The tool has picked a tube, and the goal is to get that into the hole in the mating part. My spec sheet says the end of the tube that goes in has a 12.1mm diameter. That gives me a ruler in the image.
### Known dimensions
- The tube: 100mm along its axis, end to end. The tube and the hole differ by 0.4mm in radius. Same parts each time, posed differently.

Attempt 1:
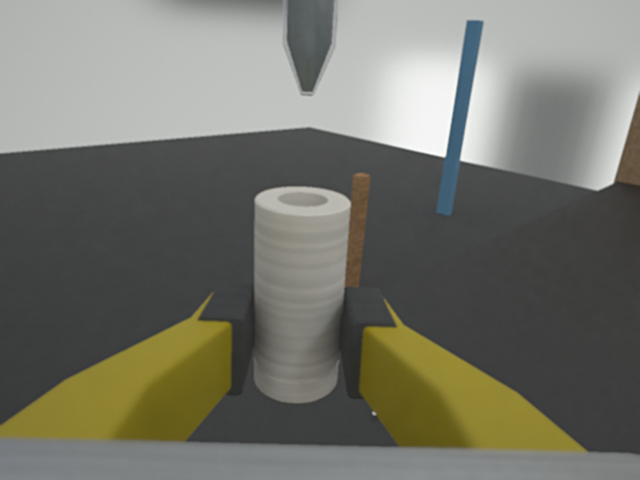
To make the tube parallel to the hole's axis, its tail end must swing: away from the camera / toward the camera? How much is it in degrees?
0°
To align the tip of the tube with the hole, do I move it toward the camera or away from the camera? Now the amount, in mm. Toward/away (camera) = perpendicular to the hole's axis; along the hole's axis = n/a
0 mm
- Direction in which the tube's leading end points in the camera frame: [-0.05, 0.93, 0.36]

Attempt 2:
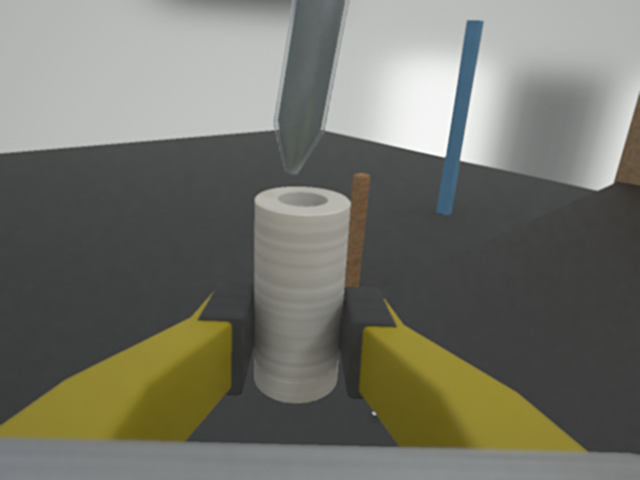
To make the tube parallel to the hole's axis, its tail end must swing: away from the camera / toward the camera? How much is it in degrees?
Toward, 1°
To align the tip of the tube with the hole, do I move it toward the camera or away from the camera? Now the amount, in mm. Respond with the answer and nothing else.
Away, 4 mm
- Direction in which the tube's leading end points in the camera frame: [-0.19, 0.92, 0.33]

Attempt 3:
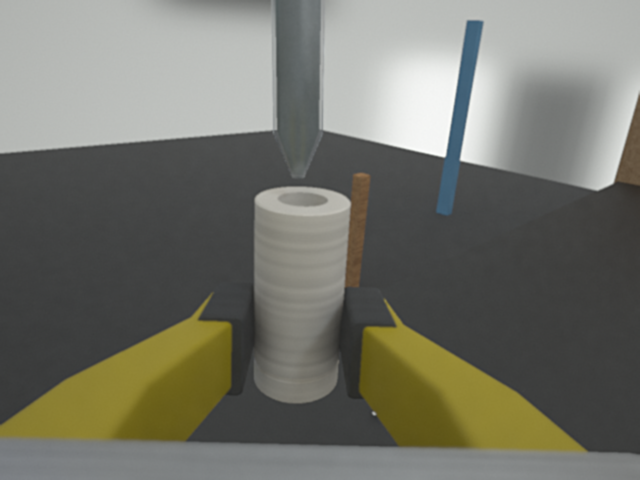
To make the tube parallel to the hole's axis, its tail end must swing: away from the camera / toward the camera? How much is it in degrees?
Toward, 2°
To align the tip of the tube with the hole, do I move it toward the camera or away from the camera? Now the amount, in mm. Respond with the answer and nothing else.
Toward, 1 mm
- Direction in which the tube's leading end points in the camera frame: [-0.02, 0.95, 0.32]

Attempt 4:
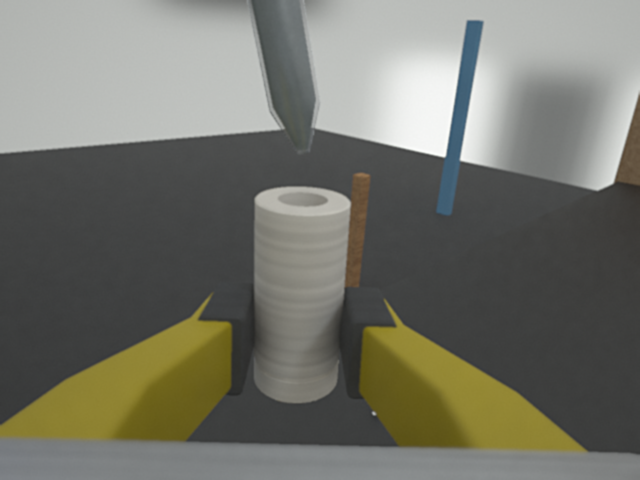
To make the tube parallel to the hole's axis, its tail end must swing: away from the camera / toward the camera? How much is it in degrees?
Away, 1°
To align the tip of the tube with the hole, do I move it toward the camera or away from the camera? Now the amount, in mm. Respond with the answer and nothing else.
Away, 2 mm
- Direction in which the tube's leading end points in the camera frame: [0.17, 0.91, 0.37]

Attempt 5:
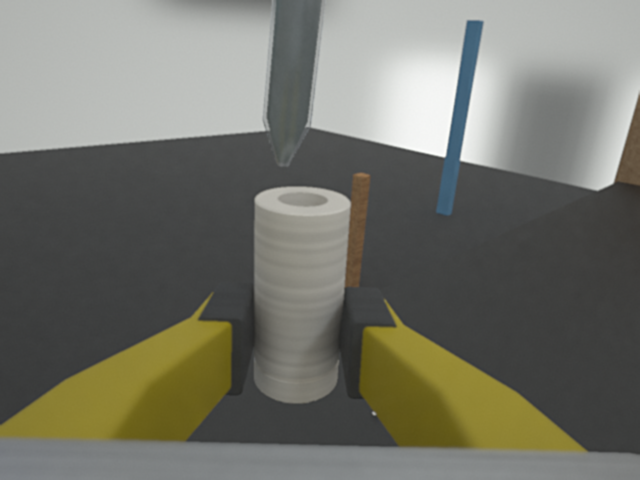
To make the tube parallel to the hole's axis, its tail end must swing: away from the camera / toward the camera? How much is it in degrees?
Away, 2°
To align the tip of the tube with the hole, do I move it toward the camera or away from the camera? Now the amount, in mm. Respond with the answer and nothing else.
Toward, 5 mm
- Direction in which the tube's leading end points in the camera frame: [-0.13, 0.91, 0.39]

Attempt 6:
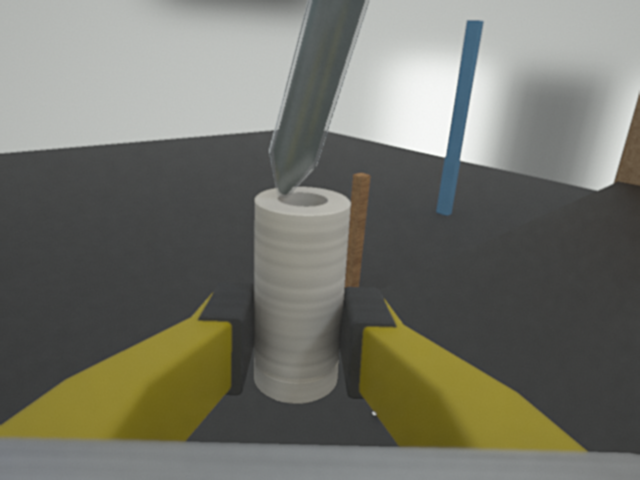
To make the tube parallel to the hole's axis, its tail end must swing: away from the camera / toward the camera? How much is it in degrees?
Away, 14°
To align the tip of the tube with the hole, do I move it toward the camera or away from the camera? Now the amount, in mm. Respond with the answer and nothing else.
Toward, 1 mm
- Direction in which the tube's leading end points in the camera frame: [-0.28, 0.79, 0.55]
